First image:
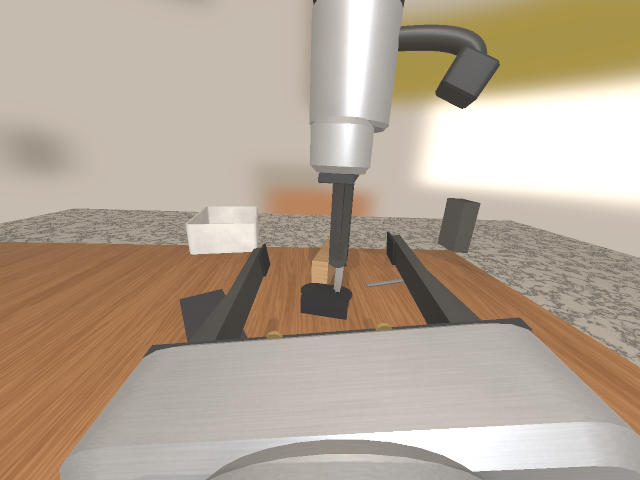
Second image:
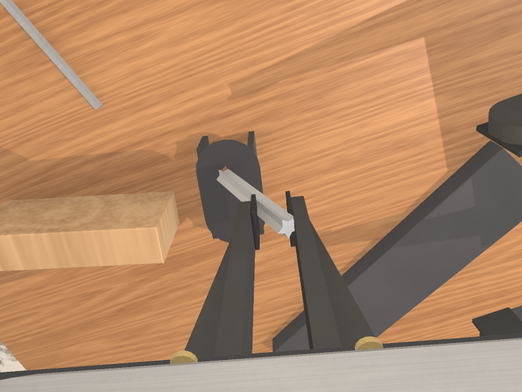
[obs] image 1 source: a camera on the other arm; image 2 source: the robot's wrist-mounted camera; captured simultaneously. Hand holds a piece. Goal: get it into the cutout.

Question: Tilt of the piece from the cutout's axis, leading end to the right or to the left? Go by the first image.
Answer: left

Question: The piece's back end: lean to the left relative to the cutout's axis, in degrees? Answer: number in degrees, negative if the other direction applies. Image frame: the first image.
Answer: -2

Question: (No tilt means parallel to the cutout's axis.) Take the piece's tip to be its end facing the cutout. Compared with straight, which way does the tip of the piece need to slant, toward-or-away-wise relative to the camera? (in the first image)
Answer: Toward the camera

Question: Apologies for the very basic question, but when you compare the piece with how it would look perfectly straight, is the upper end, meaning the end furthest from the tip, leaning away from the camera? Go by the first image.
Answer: No

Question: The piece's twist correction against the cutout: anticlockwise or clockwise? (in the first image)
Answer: The twist correction is anticlockwise.

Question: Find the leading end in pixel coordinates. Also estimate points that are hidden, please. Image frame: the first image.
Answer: [337, 289]

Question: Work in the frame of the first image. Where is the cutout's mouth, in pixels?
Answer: [337, 291]

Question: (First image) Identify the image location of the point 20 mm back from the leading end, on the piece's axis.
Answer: [338, 279]

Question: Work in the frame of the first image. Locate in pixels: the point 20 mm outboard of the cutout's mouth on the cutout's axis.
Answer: [338, 276]

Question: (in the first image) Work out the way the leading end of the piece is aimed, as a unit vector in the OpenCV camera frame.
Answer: [-0.02, 0.73, 0.68]

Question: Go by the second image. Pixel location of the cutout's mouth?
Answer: [224, 173]

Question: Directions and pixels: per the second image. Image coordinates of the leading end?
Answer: [223, 176]

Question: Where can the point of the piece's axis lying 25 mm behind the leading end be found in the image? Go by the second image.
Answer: [241, 190]

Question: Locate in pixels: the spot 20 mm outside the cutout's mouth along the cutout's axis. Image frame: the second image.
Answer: [220, 190]

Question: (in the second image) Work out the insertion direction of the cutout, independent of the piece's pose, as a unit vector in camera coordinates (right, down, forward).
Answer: [0.00, -0.43, 0.90]

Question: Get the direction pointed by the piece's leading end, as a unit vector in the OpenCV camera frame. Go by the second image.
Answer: [-0.40, -0.30, 0.87]

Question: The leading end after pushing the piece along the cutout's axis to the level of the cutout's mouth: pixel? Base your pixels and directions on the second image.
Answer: [224, 174]

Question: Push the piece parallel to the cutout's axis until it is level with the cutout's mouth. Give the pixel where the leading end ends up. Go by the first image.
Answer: [337, 291]

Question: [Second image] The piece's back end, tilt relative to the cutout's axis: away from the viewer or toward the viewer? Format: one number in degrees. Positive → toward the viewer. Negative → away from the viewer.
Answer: 12

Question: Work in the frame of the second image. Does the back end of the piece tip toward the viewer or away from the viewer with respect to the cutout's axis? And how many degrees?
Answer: 12° toward
